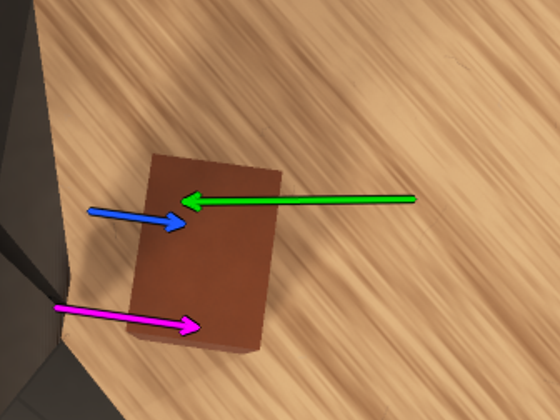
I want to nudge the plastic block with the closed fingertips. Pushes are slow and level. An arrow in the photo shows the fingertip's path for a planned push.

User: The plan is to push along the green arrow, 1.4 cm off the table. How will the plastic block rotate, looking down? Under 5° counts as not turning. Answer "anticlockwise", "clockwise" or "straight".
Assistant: anticlockwise
